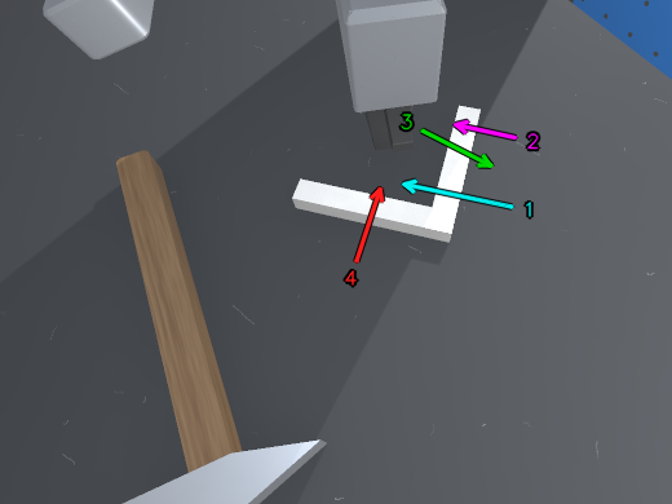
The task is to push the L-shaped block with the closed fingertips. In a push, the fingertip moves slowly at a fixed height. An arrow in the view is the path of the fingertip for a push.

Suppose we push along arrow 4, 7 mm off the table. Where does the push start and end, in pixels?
From [356, 260] to [380, 189]

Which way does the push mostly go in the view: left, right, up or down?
up

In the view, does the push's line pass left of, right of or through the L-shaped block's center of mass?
Left of it

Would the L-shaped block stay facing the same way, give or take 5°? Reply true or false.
false
